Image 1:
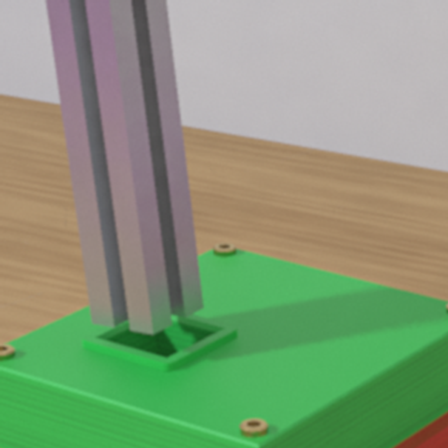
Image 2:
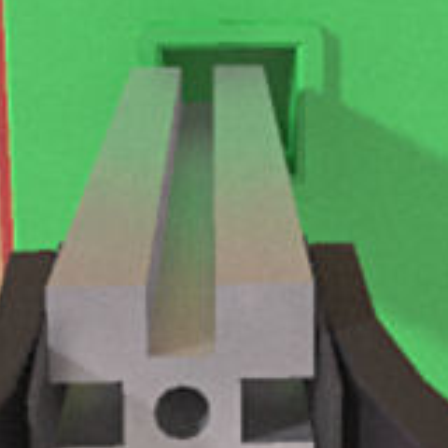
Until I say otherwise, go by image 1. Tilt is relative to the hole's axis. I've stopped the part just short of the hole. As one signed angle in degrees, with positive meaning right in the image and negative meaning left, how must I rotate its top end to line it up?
4.6°

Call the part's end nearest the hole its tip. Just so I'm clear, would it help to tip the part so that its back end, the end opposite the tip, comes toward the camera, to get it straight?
Yes

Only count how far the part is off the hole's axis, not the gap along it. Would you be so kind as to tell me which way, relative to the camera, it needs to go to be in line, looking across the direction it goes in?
Away from the camera

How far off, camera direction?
4.4 mm too close to the camera.

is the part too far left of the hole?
yes

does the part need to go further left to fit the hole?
no

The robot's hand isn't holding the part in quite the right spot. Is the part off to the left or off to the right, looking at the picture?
It's off to the left.
